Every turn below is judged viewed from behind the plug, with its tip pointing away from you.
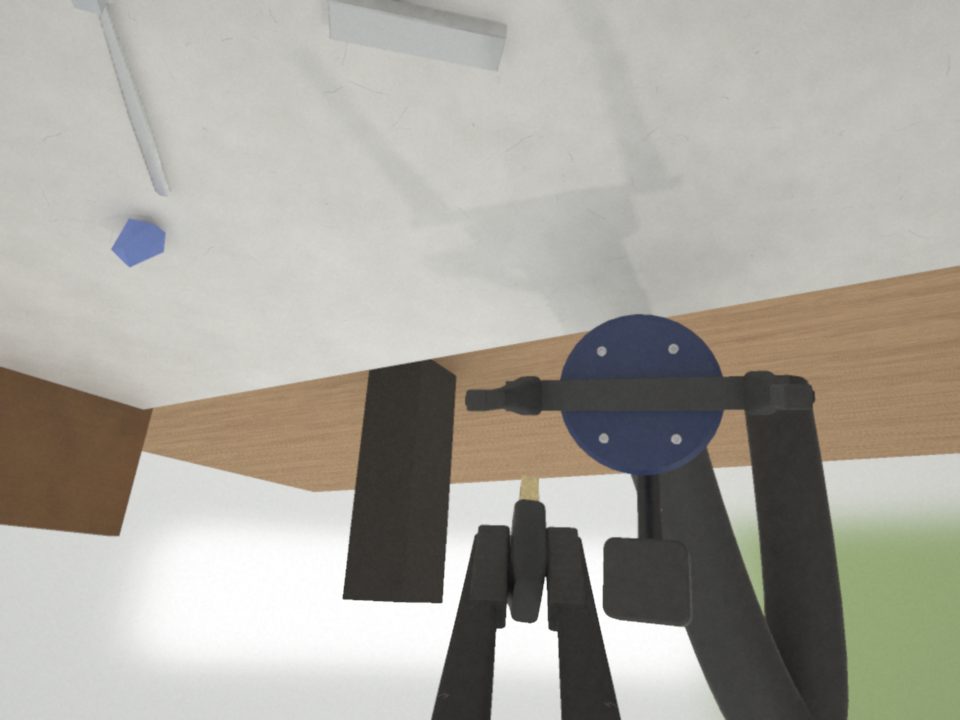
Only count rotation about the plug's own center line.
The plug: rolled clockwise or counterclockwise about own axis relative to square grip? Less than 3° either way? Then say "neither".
Clockwise
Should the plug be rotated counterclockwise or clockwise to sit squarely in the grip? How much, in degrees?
6° counterclockwise
